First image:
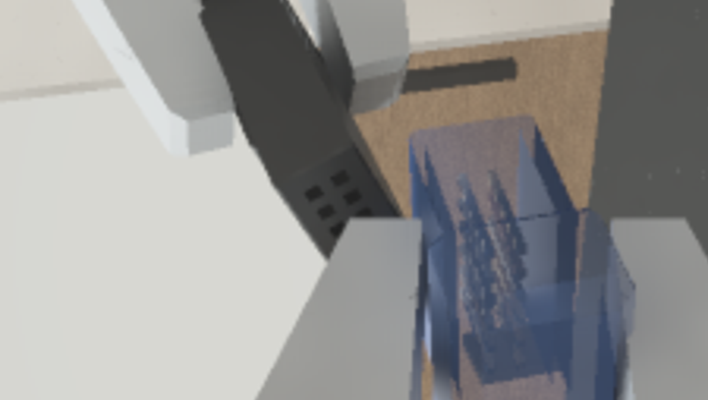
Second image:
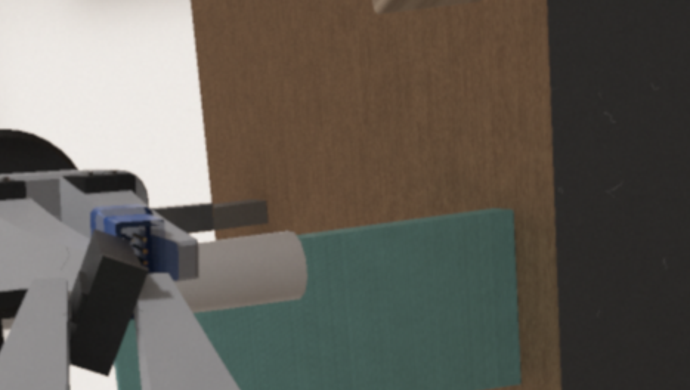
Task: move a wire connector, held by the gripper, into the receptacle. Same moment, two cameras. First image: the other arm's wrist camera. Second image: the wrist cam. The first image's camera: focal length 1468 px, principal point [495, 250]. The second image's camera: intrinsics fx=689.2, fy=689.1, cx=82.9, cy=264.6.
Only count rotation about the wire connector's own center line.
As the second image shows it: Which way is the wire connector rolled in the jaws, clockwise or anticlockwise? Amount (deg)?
clockwise, 22°
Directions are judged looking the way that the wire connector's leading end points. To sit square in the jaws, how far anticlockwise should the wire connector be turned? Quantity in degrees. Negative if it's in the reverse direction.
+22
